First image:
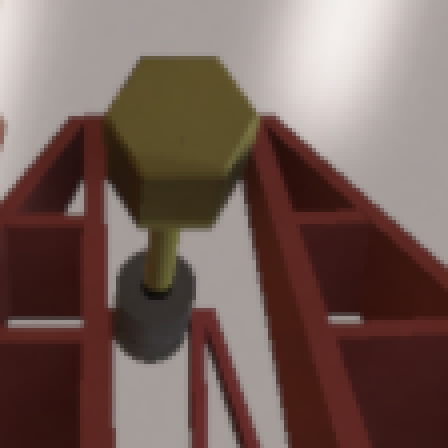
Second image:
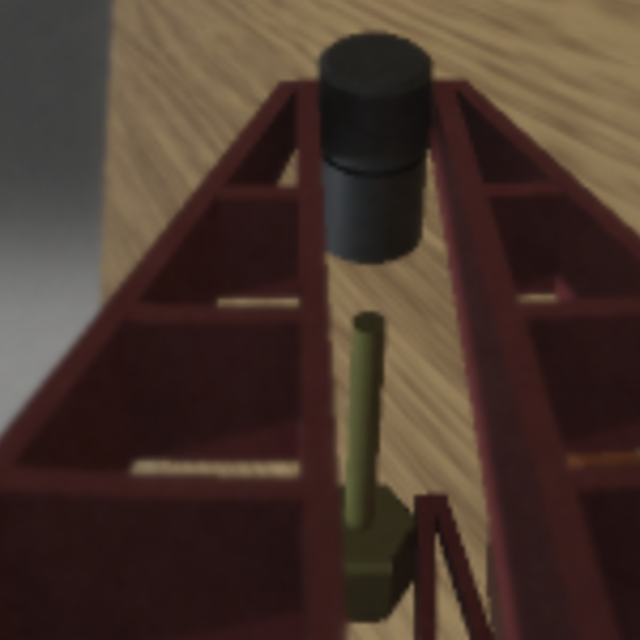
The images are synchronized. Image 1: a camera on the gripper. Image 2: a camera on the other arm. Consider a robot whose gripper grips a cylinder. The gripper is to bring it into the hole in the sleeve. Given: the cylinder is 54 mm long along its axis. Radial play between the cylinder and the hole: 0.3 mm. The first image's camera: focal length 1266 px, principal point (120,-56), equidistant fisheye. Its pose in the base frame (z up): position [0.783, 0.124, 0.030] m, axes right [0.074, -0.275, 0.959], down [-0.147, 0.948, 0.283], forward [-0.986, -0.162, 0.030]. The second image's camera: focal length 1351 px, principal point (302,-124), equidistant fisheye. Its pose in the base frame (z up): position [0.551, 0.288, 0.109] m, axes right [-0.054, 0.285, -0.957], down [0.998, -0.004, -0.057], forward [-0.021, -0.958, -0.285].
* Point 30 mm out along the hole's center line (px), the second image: (360,404)
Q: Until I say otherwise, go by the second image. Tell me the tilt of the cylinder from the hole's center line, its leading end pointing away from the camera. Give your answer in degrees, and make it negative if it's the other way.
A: 0
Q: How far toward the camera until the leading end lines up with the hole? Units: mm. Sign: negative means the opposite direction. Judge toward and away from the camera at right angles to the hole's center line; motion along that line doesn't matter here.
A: -3
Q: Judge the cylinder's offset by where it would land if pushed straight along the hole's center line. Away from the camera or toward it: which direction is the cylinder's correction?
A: Away from the camera.
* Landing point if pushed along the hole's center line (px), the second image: (373,245)
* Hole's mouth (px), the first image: (156,286)
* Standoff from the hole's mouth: 12 mm
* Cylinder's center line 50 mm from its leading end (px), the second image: (356,567)
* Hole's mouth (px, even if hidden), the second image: (368,230)
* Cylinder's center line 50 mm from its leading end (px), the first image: (179,132)
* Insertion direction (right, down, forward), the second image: [0.01, -0.91, -0.41]
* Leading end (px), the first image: (157,277)
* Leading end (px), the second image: (369,322)
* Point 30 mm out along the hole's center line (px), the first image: (166,214)
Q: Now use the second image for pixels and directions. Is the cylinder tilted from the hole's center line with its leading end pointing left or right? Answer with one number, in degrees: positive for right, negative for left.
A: 0
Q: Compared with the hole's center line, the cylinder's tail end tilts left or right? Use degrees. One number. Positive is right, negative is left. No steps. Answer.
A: 0
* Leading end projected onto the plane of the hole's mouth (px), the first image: (154,303)
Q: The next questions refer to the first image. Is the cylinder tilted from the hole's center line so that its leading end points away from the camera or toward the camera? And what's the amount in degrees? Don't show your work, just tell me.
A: 0°
